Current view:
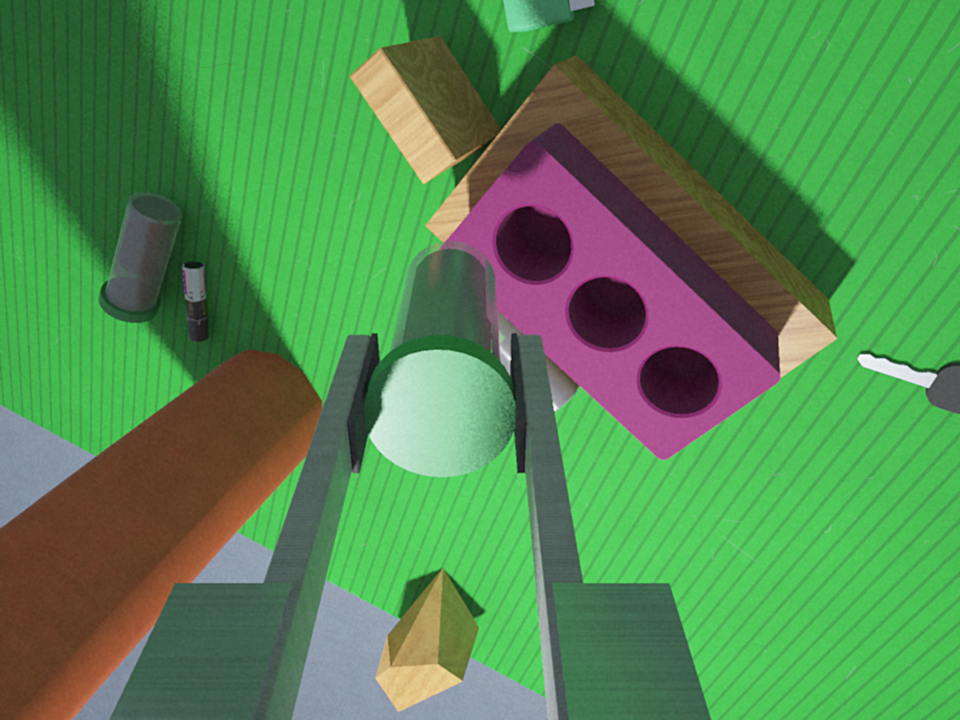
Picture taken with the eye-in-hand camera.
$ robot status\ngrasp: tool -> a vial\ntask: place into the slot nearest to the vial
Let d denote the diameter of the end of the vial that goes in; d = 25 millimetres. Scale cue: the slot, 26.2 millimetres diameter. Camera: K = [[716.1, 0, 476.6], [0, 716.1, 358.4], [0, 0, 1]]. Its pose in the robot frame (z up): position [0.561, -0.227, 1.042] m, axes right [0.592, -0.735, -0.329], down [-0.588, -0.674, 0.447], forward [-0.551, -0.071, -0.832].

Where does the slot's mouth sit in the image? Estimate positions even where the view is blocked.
(532, 245)
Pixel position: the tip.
(450, 282)
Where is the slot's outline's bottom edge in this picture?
(530, 281)
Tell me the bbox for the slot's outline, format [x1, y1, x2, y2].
[495, 207, 570, 282]
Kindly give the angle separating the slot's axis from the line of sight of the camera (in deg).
24 degrees
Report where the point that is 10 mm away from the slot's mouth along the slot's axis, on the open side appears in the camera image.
(524, 255)
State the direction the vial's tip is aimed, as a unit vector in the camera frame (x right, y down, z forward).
[0.00, -0.49, 0.87]
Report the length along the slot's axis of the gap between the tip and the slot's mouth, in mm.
50.2 mm
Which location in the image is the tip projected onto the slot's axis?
(483, 302)
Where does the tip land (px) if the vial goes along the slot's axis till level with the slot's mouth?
(504, 228)
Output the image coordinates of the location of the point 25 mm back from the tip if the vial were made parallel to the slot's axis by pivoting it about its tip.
(414, 318)
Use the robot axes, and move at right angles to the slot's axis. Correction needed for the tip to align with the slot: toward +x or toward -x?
+x
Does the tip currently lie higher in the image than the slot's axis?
yes
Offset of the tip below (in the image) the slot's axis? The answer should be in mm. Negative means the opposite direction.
-4.7
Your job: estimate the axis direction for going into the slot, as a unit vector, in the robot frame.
[0.00, 0.00, -1.00]
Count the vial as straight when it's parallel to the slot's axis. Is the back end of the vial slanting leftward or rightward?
It slants rightward.
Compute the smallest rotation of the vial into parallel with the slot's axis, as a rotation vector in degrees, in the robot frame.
[-16, -11, 0]
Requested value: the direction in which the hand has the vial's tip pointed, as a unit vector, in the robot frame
[-0.19, 0.27, -0.94]
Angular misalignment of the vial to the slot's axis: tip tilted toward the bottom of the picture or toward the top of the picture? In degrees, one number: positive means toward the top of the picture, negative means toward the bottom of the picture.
+1
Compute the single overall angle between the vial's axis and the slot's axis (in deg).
19 degrees
